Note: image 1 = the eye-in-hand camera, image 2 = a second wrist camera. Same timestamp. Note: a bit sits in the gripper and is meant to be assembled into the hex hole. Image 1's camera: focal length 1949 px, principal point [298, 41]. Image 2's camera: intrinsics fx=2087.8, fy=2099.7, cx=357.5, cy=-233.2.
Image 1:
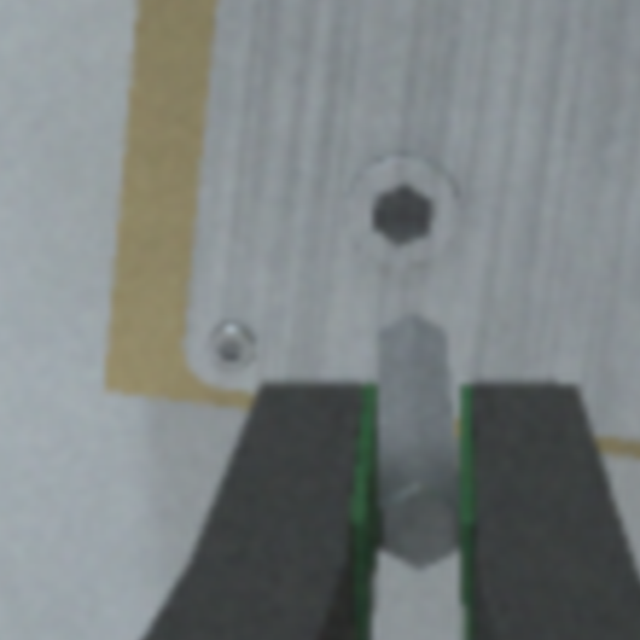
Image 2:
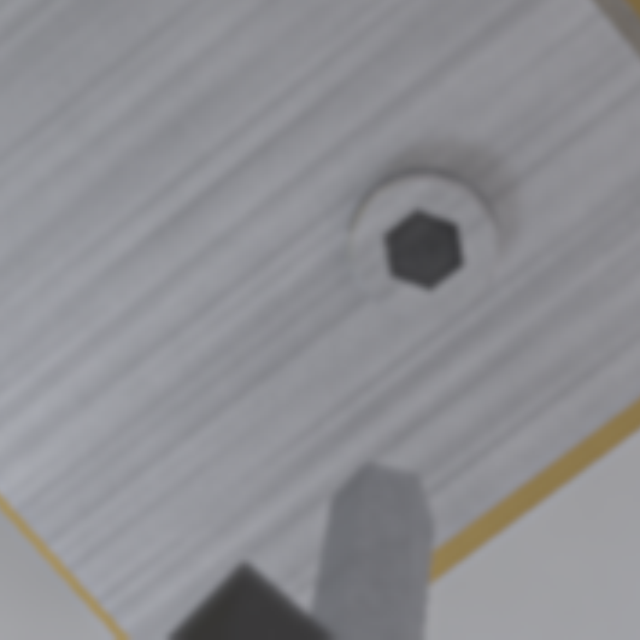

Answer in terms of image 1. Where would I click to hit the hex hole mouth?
[402, 215]
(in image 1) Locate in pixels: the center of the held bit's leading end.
[412, 347]
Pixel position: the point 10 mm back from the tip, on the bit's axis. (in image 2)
[371, 593]
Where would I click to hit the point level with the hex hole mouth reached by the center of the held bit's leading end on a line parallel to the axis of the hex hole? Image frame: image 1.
[416, 200]
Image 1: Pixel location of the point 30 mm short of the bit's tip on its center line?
[417, 489]
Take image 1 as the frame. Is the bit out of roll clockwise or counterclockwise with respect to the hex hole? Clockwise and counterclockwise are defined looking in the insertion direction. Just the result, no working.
counterclockwise
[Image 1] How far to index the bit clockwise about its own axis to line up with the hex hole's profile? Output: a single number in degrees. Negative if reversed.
8
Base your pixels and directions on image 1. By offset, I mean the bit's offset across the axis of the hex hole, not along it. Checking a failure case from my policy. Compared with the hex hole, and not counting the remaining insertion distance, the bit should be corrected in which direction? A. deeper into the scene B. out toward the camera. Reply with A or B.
A
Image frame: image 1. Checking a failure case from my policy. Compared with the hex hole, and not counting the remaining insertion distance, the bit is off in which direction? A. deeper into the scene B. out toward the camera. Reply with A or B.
B
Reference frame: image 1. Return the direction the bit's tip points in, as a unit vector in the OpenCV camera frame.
[0.04, -0.20, 0.98]
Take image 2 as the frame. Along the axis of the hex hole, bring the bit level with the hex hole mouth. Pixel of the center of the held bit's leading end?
[396, 252]
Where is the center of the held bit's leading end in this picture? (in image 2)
[383, 505]
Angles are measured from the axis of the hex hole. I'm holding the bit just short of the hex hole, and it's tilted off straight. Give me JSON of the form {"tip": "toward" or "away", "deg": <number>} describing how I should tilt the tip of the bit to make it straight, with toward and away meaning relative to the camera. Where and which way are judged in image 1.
{"tip": "toward", "deg": 3}
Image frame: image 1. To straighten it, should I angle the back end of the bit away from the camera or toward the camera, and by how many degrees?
Away from the camera, 3 degrees
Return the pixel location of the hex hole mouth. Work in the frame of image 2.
[423, 250]
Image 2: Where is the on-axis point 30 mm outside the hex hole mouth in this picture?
[420, 420]
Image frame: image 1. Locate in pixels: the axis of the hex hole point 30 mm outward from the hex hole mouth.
[398, 318]
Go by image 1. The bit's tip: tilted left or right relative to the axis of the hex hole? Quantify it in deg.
left, 1°
